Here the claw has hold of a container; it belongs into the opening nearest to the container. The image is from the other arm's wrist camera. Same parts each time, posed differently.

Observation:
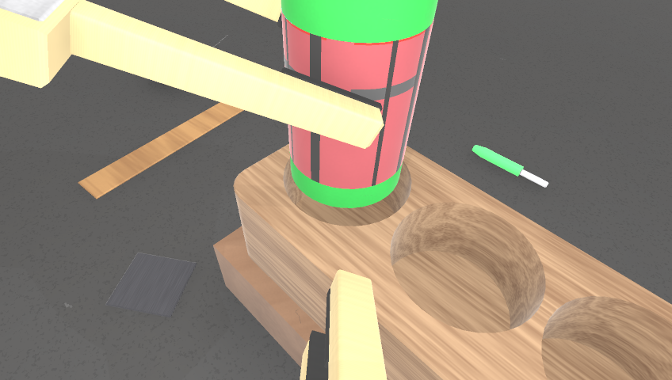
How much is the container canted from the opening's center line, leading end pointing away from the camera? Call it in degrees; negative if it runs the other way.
-0.1
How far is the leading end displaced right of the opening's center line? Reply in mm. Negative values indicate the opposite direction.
-1
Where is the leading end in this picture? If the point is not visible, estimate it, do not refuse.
[345, 170]
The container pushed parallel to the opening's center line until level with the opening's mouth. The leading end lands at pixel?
[345, 171]
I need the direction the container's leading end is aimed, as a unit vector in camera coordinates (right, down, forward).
[-0.04, 0.69, 0.72]
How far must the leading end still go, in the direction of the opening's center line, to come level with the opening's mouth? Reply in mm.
0 mm

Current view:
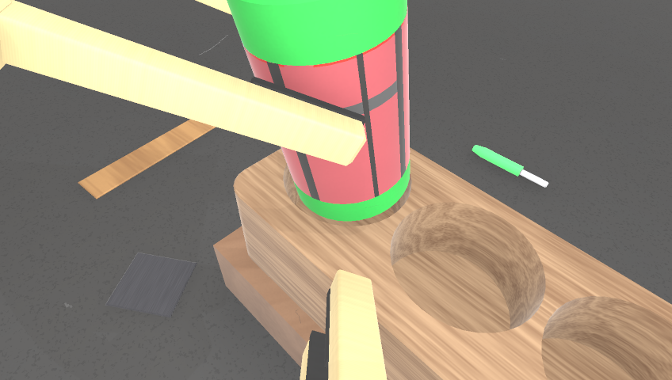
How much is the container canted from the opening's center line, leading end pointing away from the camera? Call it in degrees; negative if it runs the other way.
5.4
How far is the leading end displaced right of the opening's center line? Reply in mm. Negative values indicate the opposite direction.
2
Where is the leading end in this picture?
[352, 177]
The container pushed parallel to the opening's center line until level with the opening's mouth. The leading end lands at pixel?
[351, 184]
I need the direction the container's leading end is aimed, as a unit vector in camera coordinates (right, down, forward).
[0.15, 0.62, 0.77]
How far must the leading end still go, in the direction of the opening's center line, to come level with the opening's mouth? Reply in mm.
4 mm

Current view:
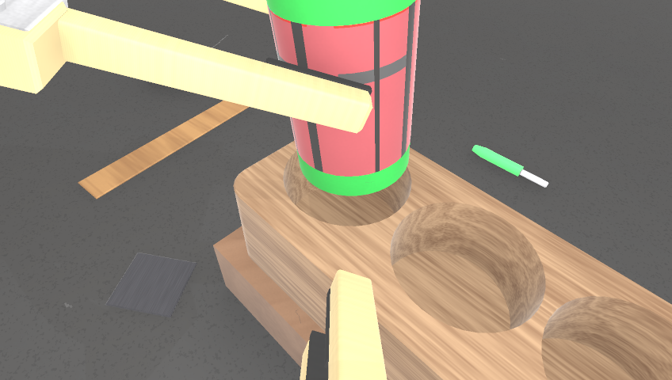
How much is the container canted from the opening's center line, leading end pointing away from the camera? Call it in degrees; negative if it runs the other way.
1.0
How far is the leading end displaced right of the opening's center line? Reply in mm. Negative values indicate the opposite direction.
2
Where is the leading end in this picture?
[353, 159]
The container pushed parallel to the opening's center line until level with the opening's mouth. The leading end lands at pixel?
[353, 166]
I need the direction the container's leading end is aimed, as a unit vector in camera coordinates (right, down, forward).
[0.08, 0.68, 0.73]
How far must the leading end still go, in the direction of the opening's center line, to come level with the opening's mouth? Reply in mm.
4 mm

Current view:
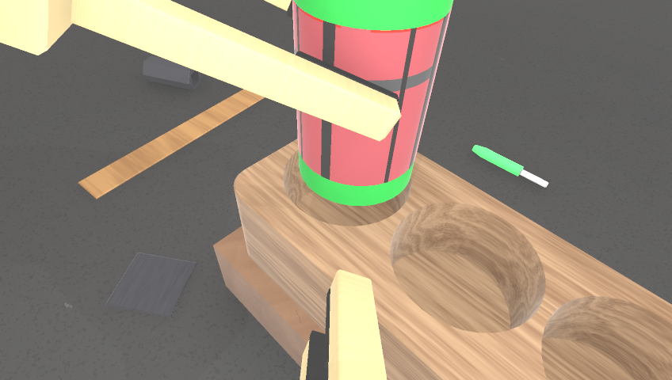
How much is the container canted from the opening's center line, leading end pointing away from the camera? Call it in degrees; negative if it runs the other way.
-0.4
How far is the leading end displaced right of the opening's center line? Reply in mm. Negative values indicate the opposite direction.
2
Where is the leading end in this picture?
[354, 167]
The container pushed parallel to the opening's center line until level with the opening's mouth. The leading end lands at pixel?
[354, 176]
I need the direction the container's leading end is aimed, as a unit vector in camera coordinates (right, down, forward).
[-0.04, 0.69, 0.72]
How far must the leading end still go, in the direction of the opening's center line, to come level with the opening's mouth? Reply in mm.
4 mm

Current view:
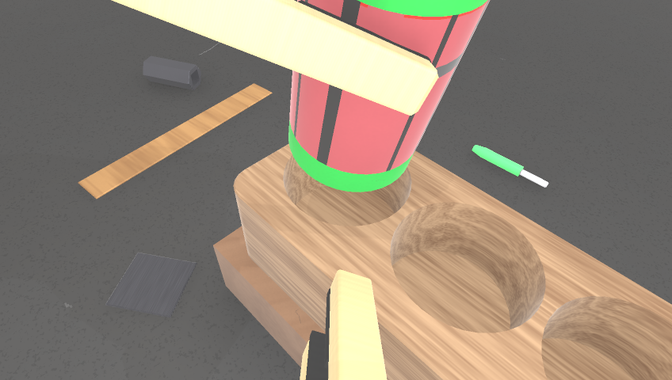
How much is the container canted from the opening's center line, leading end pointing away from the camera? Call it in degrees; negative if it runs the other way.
9.8
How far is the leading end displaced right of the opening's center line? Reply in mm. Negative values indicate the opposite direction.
0
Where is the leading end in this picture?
[349, 143]
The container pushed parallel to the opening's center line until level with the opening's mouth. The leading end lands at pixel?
[346, 183]
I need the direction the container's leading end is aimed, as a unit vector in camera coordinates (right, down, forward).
[-0.14, 0.54, 0.83]
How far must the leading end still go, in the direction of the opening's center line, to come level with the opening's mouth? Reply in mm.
20 mm

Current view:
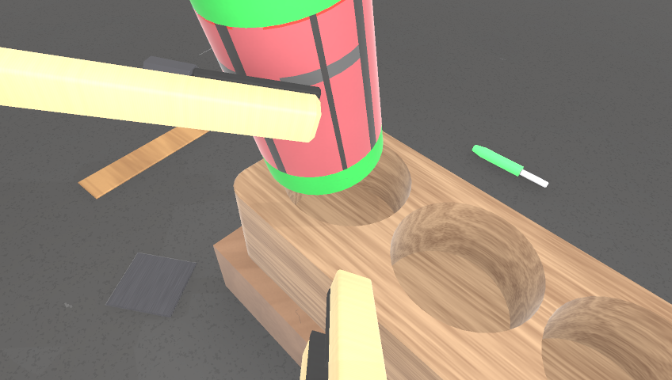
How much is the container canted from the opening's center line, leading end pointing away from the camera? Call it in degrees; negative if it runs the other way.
8.7
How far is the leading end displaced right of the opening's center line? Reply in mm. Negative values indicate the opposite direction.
-9
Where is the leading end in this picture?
[324, 149]
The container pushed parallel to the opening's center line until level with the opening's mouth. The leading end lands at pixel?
[323, 177]
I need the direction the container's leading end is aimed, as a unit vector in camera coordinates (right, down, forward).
[0.15, 0.57, 0.81]
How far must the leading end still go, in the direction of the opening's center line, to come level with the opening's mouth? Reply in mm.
14 mm

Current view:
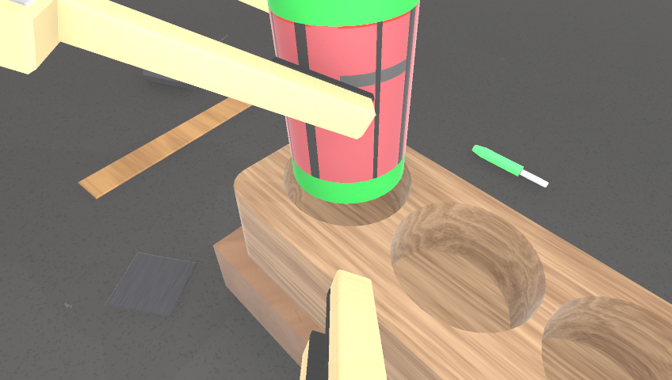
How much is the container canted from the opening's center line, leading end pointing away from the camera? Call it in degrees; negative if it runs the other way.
-2.8
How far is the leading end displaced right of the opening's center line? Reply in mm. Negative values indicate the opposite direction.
0
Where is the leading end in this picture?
[348, 168]
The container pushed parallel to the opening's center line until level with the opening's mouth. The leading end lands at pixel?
[348, 172]
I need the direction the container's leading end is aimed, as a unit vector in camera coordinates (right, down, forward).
[0.04, 0.73, 0.69]
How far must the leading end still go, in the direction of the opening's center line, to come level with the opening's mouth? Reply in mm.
2 mm
